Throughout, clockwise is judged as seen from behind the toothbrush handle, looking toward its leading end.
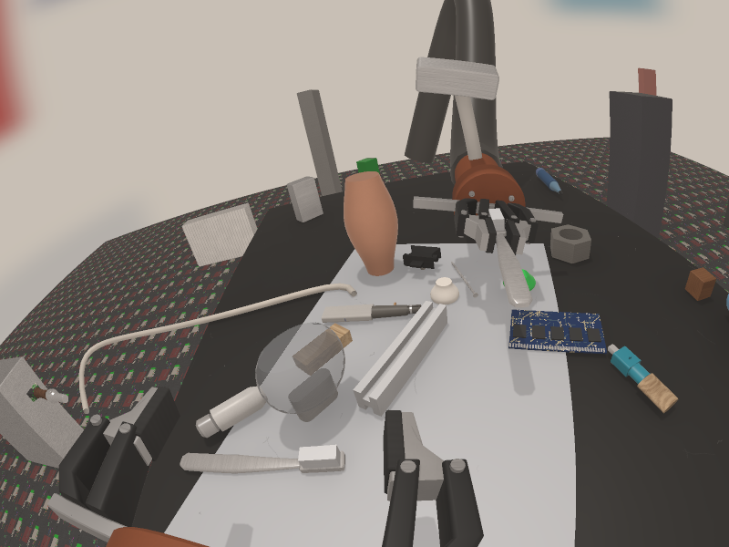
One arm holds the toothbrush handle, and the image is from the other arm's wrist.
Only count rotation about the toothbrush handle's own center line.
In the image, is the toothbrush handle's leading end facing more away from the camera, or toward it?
Toward
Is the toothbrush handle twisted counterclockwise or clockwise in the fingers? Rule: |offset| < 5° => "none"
Clockwise
